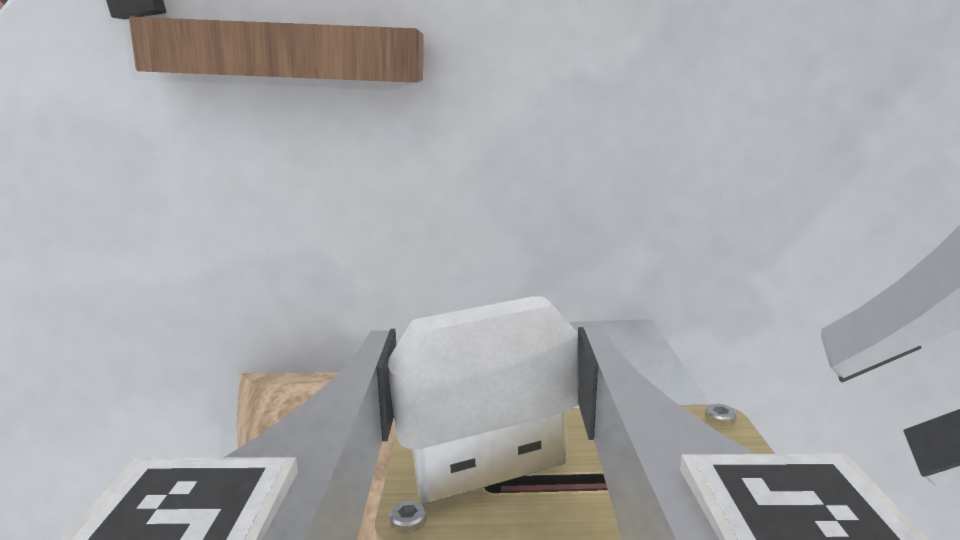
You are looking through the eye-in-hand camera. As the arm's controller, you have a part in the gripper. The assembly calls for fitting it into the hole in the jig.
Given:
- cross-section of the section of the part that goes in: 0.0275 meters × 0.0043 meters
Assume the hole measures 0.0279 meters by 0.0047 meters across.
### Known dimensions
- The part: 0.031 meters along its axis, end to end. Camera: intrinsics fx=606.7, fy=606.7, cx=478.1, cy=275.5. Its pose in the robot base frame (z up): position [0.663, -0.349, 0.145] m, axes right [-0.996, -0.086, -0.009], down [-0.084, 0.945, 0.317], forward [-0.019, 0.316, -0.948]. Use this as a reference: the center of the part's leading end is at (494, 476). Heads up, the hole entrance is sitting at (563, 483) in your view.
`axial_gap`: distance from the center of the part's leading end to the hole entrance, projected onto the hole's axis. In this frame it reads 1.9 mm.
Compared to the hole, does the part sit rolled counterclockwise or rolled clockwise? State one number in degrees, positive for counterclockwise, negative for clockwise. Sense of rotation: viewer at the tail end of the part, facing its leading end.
19.3
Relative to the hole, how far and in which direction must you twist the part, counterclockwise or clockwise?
Twist it 19.3° clockwise.
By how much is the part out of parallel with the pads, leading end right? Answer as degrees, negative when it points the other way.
3.5
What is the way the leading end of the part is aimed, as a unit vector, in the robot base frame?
[-0.16, 0.99, 0.00]
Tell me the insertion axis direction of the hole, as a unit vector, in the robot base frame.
[-0.12, 0.99, 0.00]
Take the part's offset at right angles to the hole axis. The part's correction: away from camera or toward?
Away from the camera.
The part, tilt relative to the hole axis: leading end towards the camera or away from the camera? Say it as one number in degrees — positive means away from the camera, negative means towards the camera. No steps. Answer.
-0.1
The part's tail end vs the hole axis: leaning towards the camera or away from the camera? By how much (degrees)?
away, 0.1°
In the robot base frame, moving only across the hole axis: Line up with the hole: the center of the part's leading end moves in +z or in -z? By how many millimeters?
-z, 0.2 mm
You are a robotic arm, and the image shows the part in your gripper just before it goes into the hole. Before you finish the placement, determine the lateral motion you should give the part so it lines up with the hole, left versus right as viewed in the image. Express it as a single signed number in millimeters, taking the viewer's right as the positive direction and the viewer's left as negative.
+12.0 mm
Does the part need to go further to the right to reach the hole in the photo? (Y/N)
Y
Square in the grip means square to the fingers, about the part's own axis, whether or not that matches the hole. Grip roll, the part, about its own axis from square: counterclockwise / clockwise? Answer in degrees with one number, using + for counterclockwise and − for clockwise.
19.2
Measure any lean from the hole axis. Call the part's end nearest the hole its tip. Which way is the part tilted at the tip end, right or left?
Right
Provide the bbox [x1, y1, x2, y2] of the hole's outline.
[484, 473, 643, 493]
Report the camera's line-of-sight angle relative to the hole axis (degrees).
52.7°
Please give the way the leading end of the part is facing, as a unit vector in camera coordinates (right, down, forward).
[0.07, 0.95, 0.31]
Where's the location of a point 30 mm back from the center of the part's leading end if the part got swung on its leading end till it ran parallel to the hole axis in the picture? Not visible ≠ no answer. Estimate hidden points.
(489, 318)
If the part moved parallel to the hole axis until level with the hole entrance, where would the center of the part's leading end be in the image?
(495, 485)
